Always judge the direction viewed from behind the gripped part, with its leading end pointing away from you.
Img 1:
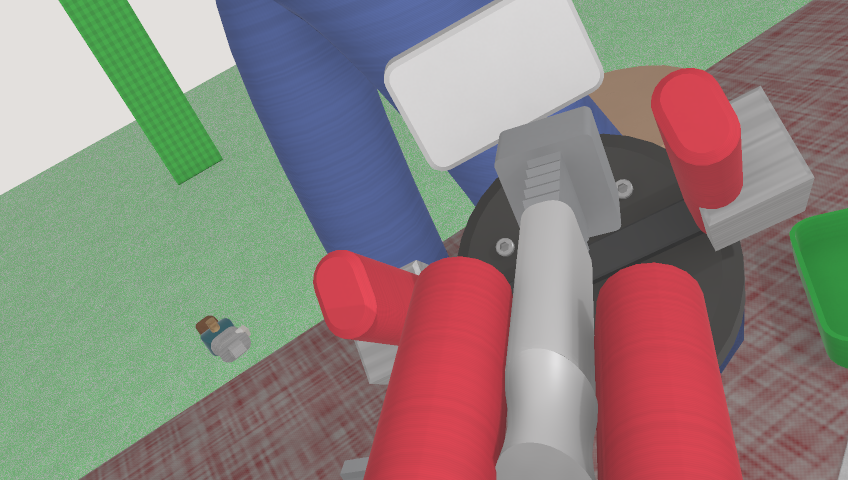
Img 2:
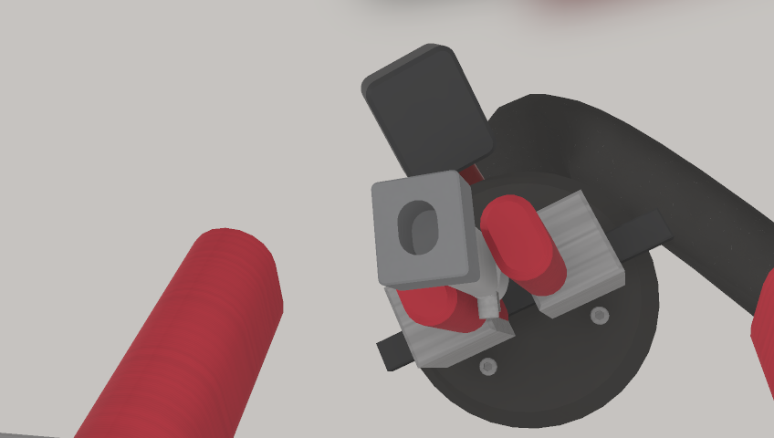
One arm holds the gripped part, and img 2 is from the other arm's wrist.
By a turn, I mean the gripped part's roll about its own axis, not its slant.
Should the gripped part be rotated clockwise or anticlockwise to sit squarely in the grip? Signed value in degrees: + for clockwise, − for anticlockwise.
19.2
